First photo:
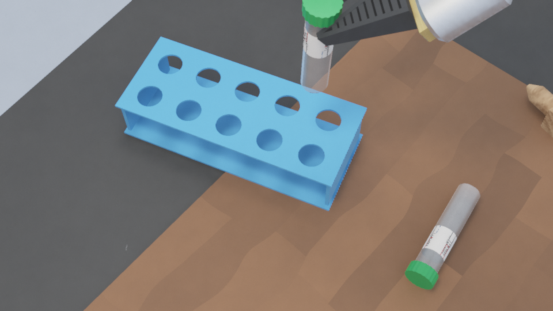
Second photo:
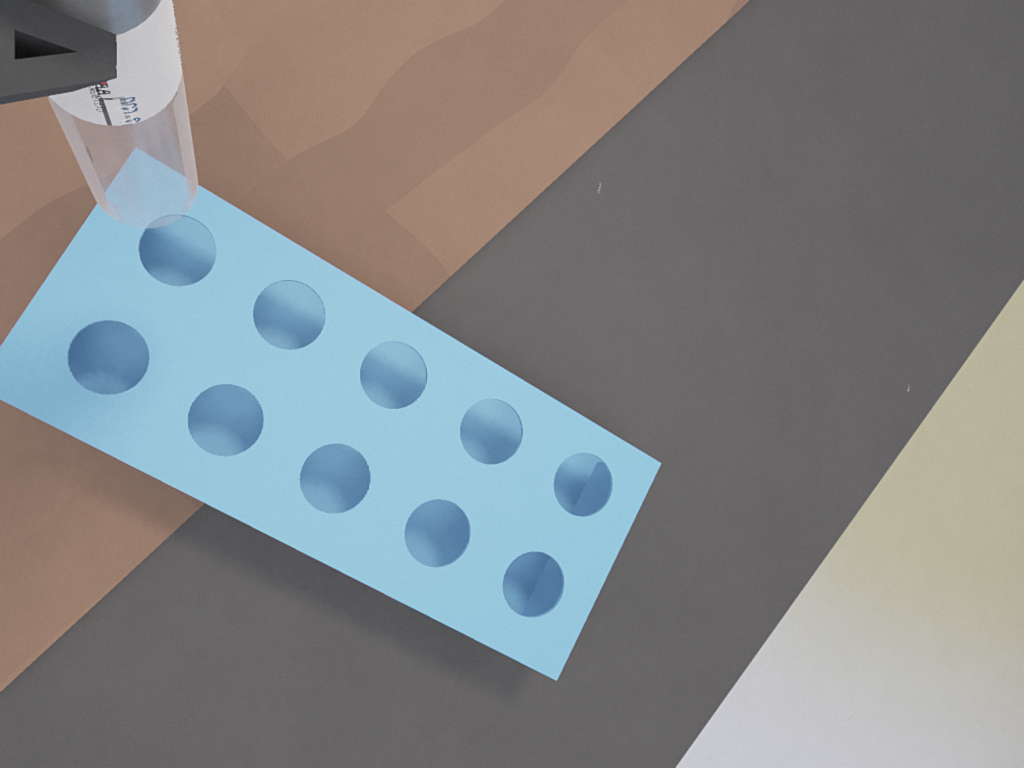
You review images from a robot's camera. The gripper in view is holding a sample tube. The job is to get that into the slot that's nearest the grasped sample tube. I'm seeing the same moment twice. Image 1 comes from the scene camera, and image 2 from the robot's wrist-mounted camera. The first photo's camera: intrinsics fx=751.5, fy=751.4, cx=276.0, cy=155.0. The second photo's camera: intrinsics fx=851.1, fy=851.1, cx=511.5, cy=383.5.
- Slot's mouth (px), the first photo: (311, 155)
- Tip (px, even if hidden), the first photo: (314, 82)
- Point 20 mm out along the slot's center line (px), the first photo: (312, 141)
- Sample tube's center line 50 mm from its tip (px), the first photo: (318, 41)
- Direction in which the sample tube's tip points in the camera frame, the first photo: [-0.01, 0.43, 0.90]
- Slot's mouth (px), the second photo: (178, 250)
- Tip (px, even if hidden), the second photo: (145, 182)
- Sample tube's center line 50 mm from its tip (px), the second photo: (103, 41)
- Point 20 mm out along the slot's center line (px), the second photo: (173, 234)
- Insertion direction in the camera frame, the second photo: [-0.31, 0.06, 0.95]
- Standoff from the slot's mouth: 89 mm
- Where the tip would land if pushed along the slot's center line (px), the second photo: (176, 268)
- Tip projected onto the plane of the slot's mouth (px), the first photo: (310, 149)
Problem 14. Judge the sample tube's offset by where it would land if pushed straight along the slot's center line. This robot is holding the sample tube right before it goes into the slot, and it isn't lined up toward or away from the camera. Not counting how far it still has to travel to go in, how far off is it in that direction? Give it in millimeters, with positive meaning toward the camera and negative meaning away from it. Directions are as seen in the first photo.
-5 mm
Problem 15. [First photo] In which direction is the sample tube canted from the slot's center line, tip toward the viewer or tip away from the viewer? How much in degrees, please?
Away, 5°
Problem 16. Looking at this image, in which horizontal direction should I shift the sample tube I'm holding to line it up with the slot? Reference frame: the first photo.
To the right.
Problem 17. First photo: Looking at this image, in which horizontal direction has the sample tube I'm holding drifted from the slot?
To the left.
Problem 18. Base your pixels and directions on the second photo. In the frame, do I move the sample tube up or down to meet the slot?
up
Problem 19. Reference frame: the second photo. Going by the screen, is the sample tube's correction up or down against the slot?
The correction is up on the screen.
